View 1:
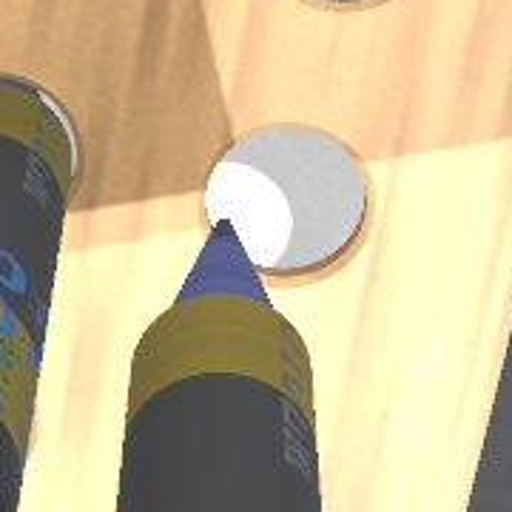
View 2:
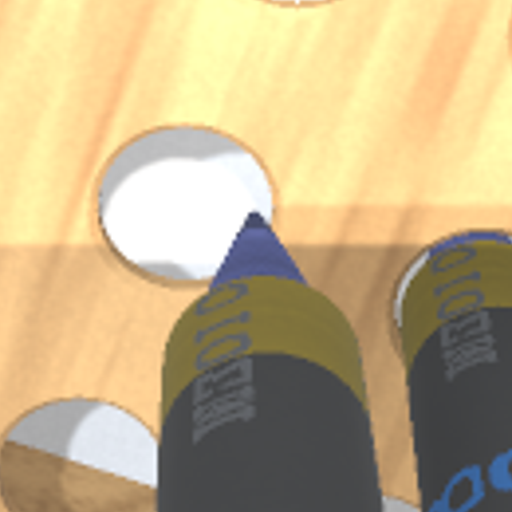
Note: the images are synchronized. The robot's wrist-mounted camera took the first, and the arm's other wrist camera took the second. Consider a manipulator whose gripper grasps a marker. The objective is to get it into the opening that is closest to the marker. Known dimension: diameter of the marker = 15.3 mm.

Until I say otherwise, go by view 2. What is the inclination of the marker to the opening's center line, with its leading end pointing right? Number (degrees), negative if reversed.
-1
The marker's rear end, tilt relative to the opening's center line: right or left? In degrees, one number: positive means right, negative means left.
1
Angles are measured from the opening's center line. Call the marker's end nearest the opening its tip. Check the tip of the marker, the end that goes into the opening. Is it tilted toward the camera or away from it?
Away from it
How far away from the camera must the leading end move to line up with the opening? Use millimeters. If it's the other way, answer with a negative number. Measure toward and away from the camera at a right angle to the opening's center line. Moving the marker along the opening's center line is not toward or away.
0.5
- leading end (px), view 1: (224, 224)
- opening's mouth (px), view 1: (286, 206)
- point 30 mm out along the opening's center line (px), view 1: (302, 337)
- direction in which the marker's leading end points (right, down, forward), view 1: [0.01, -0.35, 0.94]
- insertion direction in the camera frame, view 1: [-0.02, -0.31, 0.95]
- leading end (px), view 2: (254, 219)
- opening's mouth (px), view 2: (185, 213)
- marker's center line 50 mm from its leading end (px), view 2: (268, 491)
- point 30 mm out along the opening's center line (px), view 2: (170, 369)
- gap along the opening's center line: 1.6 mm
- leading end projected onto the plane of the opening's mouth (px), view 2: (254, 212)
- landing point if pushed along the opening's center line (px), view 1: (223, 218)
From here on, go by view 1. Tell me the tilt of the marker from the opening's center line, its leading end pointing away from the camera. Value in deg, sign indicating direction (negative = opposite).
-2
